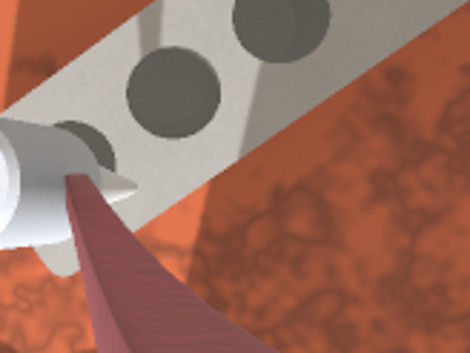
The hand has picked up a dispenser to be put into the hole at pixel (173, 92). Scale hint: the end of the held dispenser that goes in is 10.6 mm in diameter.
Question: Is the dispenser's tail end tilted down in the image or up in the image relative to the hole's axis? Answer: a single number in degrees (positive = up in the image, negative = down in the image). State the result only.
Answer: 6
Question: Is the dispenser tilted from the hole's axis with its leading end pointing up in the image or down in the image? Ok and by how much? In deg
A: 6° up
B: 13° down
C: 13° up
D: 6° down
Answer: D
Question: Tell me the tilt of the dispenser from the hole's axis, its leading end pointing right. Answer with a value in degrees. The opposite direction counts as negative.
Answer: 13
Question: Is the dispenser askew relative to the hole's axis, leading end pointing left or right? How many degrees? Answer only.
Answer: 13° right
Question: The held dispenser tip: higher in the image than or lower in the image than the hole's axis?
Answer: lower
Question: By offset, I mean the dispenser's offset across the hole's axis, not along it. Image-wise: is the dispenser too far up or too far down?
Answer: Too far down
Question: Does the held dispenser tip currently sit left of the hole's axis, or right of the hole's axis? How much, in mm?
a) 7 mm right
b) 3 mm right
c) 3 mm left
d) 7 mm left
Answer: d
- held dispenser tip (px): (131,187)
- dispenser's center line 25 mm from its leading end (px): (92,186)
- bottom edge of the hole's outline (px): (172,139)
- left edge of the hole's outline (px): (126,92)
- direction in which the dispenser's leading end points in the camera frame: [0.40, 0.02, 0.92]
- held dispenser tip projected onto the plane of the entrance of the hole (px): (132,179)
